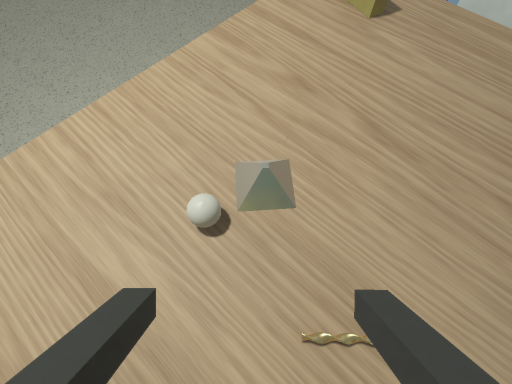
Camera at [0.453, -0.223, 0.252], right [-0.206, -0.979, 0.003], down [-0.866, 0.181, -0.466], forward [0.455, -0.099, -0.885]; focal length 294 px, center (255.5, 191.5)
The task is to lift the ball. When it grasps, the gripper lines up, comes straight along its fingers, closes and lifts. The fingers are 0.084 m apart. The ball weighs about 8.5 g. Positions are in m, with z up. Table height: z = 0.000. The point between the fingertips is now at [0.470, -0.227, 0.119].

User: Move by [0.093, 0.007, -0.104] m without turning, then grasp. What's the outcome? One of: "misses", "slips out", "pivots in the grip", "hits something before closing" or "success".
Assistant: success

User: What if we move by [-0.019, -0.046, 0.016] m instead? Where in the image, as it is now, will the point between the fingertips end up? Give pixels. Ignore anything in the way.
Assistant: [388, 323]

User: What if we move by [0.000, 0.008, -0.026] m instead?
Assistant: [240, 312]

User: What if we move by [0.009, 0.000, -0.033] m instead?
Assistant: [251, 292]

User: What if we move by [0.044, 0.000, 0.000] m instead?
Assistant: [237, 209]
